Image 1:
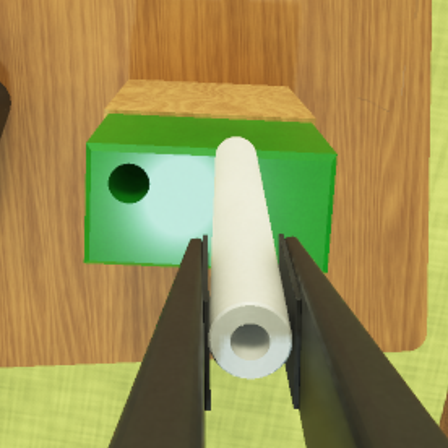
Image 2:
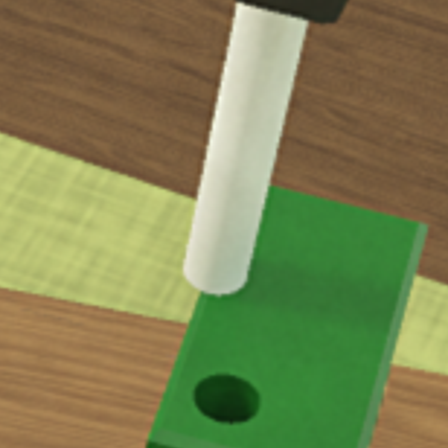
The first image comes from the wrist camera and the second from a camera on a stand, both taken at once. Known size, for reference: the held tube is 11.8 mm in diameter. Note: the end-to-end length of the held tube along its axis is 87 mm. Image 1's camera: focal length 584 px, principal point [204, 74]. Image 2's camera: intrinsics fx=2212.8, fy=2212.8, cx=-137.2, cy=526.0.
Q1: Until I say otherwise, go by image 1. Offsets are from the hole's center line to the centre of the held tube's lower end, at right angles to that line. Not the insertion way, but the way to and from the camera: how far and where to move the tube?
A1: 11 mm farther from the camera
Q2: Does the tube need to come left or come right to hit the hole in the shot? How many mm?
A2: Left, 30 mm
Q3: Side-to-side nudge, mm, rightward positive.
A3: -30 mm
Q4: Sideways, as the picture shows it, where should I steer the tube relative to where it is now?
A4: Further left
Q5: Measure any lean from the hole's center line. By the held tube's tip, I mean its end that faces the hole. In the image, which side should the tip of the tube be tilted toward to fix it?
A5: Left
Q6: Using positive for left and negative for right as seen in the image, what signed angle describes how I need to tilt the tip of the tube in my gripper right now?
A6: 2°
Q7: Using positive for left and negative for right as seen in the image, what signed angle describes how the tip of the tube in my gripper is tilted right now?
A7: -2°
